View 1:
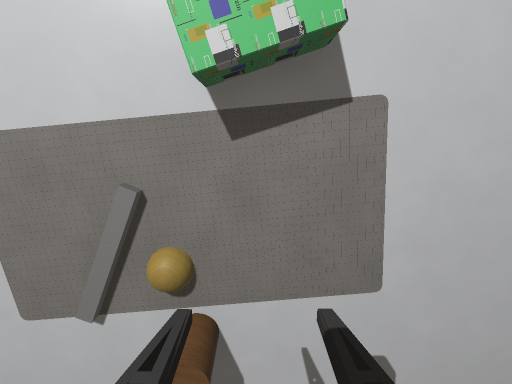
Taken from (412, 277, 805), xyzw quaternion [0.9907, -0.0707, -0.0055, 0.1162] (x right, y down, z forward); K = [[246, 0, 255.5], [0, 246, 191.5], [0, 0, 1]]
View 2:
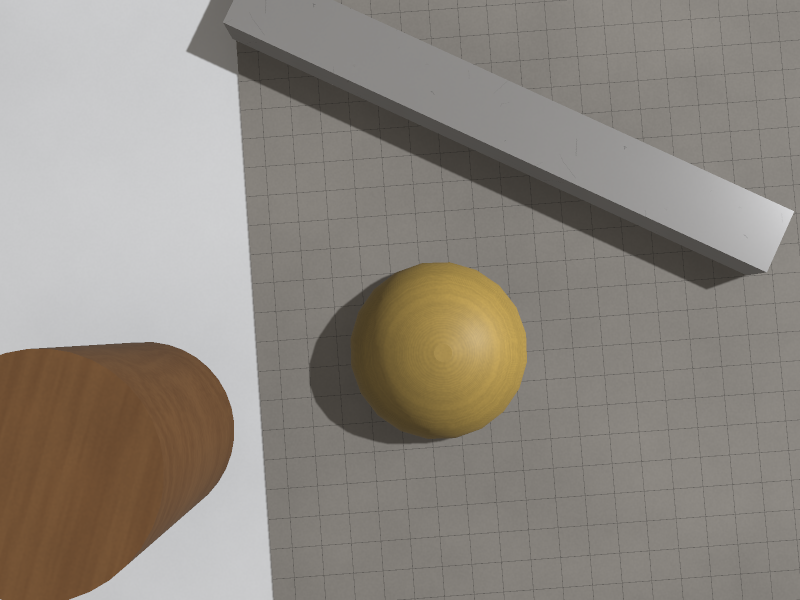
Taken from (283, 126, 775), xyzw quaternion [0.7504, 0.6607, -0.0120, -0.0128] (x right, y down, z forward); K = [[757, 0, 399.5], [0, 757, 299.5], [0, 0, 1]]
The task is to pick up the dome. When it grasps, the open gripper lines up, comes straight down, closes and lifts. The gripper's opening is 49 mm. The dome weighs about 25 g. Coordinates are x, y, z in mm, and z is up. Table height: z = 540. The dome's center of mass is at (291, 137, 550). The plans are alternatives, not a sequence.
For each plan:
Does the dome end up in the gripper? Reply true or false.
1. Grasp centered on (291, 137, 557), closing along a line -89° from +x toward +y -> false
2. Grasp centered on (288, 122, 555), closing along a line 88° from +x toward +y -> false
